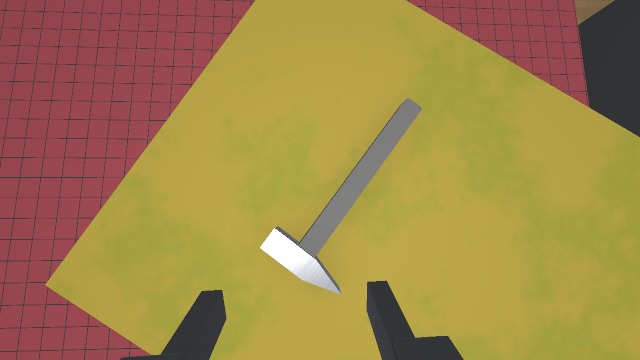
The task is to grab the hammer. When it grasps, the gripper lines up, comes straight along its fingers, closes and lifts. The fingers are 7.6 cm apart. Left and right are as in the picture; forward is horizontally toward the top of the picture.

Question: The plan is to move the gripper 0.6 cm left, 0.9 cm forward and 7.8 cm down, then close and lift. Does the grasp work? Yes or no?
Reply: Yes

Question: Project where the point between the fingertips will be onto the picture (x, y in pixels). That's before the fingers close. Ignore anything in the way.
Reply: [295, 251]

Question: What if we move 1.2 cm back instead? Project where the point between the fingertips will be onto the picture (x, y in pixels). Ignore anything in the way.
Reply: [296, 321]

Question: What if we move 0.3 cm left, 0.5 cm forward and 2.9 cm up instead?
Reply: [285, 317]

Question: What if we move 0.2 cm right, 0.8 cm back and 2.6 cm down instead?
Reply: [303, 294]

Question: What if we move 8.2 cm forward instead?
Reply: [298, 150]

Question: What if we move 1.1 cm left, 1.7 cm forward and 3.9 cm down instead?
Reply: [284, 251]

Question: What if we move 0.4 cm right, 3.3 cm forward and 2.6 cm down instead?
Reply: [306, 230]

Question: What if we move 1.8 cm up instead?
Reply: [294, 315]
